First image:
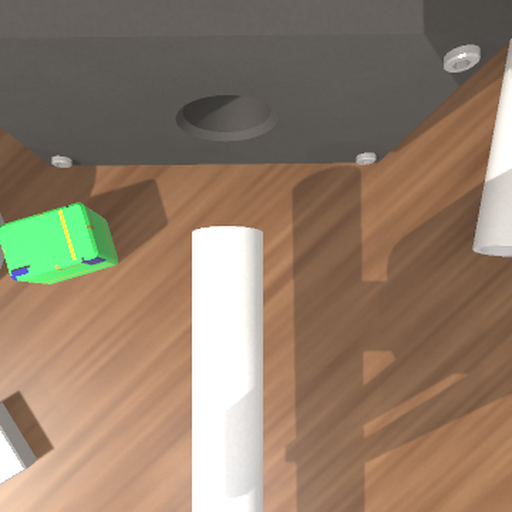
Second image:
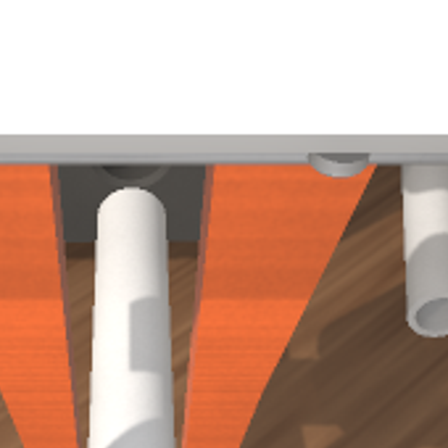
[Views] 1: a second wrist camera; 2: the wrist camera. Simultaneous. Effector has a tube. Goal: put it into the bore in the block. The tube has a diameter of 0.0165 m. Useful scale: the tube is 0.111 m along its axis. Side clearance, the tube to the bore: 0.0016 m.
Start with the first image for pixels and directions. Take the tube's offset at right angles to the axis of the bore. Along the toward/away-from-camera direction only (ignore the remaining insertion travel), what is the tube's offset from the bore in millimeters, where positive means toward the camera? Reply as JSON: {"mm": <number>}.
{"mm": -1.9}

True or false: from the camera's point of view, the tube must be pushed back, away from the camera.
False

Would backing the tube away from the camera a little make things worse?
Yes
